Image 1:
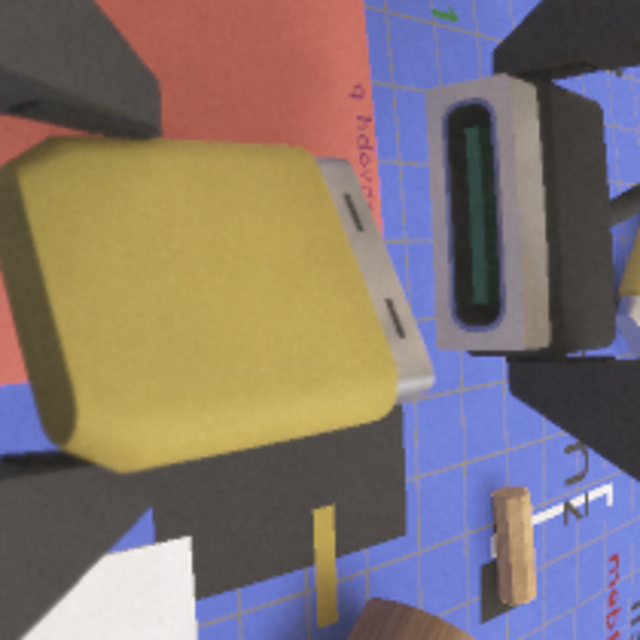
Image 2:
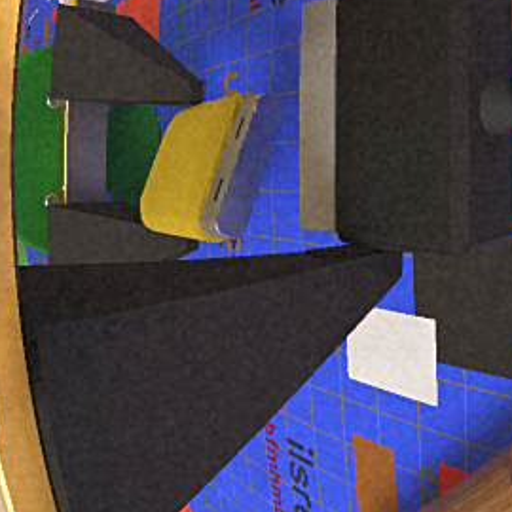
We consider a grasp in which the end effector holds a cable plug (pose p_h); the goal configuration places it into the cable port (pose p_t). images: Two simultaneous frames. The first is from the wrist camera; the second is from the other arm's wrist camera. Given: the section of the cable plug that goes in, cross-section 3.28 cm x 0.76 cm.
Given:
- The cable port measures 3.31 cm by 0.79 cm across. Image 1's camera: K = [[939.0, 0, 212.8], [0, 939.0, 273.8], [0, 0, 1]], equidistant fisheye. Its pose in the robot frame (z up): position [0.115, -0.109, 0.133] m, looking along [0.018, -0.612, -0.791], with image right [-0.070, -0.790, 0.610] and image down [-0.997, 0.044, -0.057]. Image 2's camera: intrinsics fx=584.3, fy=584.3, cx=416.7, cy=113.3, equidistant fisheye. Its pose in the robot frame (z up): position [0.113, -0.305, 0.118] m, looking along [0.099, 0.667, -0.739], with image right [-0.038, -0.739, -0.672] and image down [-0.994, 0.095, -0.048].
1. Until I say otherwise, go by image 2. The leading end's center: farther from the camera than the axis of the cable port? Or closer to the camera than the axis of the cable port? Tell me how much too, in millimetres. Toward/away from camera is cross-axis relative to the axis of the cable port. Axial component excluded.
Farther, 0.6 mm

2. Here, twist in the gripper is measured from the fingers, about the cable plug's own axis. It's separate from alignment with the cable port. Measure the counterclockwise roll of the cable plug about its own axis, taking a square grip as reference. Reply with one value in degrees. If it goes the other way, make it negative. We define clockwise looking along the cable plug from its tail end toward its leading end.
23

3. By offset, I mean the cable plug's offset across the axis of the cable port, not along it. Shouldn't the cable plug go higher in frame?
Yes

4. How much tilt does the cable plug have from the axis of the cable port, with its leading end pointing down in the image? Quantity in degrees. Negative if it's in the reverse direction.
-3

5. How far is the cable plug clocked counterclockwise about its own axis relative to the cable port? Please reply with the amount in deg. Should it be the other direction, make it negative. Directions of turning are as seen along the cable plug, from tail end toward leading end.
23

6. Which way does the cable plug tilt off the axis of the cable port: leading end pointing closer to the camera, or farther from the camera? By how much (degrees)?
Closer, 7°

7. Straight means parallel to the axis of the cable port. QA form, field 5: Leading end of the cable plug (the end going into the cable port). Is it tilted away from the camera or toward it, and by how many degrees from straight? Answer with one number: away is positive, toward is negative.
-7°
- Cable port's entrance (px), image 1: (474, 214)
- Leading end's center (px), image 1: (374, 276)
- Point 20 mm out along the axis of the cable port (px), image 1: (397, 204)
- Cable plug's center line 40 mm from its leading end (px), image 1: (99, 295)
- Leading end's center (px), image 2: (251, 164)
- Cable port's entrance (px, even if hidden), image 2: (330, 115)
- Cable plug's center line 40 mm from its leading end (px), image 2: (177, 168)
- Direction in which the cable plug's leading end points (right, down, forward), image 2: [0.73, -0.10, -0.67]
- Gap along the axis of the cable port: 24.6 mm
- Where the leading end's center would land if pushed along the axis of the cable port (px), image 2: (333, 167)
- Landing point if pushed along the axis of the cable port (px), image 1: (472, 278)

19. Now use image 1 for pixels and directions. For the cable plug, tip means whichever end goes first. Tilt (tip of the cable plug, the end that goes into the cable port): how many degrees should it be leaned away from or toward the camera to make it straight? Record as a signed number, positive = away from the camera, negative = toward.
6°
